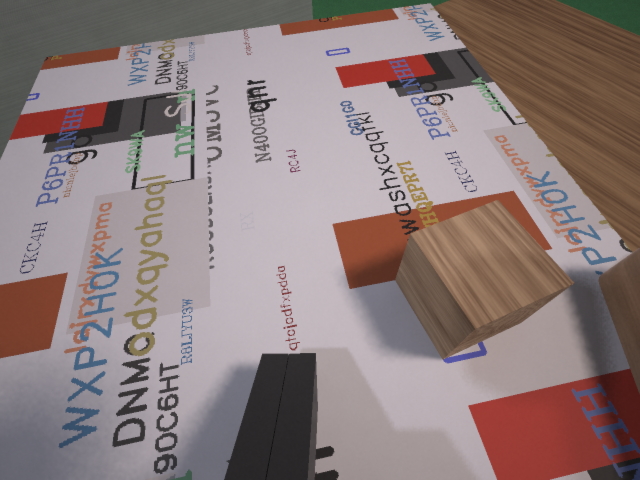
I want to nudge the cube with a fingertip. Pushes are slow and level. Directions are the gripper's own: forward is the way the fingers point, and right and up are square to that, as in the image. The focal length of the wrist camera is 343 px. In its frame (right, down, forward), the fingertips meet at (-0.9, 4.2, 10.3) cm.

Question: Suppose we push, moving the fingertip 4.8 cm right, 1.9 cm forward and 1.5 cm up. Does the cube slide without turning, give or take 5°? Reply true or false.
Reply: true

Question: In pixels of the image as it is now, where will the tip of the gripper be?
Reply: (437, 303)

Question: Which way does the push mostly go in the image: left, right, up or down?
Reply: right
